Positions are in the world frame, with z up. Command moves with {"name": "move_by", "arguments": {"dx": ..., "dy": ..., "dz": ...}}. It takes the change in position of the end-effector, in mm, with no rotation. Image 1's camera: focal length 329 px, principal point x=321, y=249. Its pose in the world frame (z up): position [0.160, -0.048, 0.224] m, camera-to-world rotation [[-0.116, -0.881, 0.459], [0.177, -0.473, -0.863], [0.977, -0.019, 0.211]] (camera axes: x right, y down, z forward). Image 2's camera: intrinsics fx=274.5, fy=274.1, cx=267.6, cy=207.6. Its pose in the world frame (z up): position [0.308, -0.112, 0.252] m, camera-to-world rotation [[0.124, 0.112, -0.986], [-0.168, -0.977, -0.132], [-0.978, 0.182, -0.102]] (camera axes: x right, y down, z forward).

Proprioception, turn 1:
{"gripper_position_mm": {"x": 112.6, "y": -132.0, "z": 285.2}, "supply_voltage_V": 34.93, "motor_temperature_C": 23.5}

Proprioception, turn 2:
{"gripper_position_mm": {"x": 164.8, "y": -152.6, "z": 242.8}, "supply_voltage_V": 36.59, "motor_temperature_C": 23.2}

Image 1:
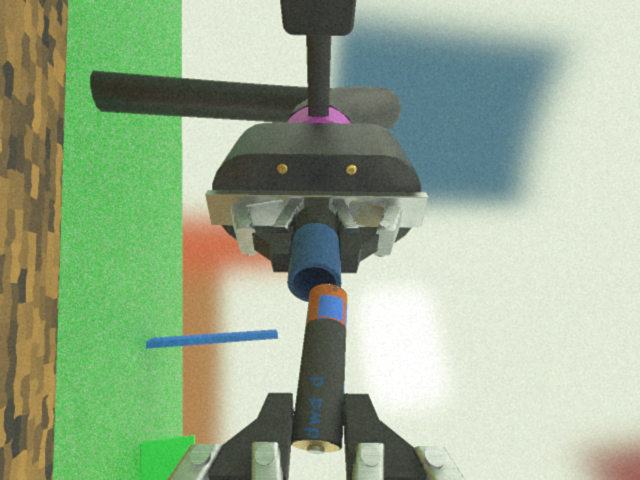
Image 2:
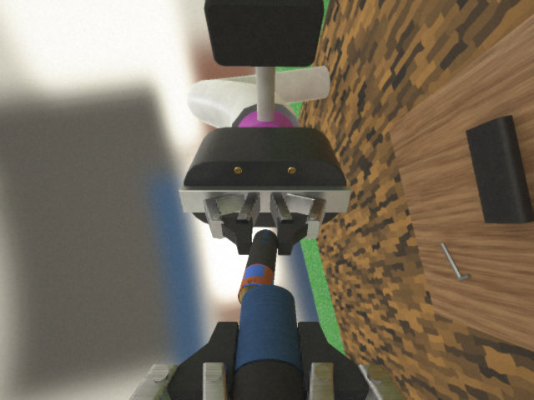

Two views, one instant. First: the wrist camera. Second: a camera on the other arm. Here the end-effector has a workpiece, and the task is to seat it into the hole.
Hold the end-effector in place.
{"name": "move_by", "arguments": {"dx": 0.0, "dy": 0.0, "dz": 0.0}}

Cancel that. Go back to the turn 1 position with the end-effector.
{"name": "move_by", "arguments": {"dx": -52.2, "dy": 20.6, "dz": 42.4}}

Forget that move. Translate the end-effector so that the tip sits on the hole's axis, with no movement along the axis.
{"name": "move_by", "arguments": {"dx": 1.6, "dy": 1.0, "dz": -5.4}}
